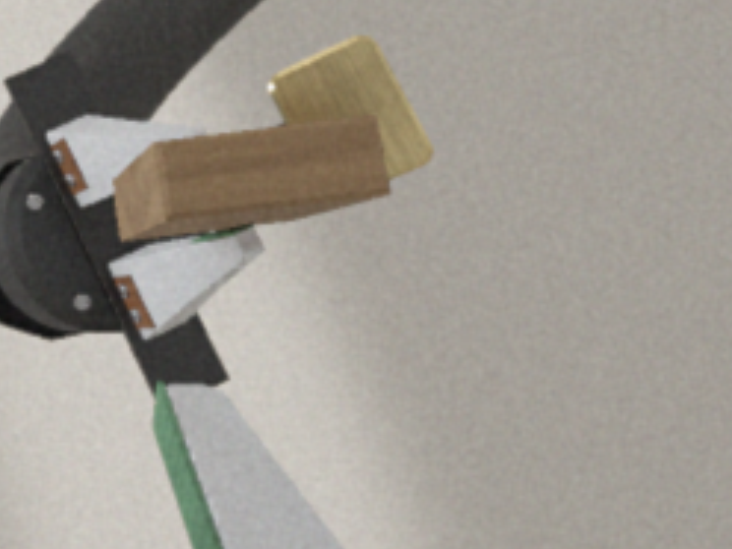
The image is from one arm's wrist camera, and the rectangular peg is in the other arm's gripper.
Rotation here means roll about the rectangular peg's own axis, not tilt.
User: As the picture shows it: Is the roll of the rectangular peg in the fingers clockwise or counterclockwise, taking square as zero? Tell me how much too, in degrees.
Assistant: clockwise, 18°
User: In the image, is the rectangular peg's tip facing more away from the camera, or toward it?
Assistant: toward
